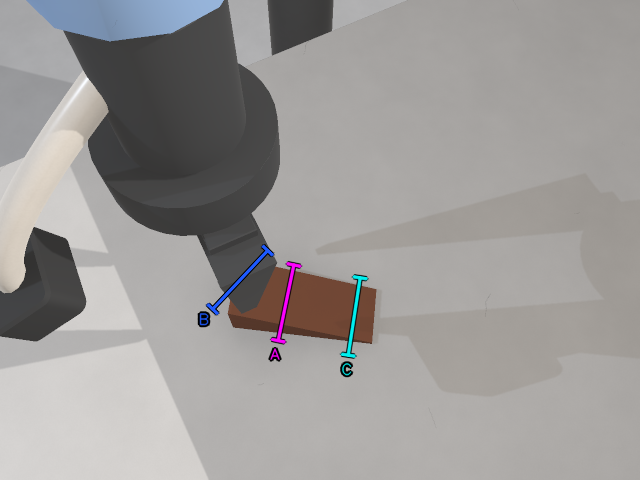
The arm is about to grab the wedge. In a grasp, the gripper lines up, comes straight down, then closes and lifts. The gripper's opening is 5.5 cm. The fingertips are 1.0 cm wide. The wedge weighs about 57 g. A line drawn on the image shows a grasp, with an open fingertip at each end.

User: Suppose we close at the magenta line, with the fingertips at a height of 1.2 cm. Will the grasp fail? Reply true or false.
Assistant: false

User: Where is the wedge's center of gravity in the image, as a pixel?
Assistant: (286, 301)
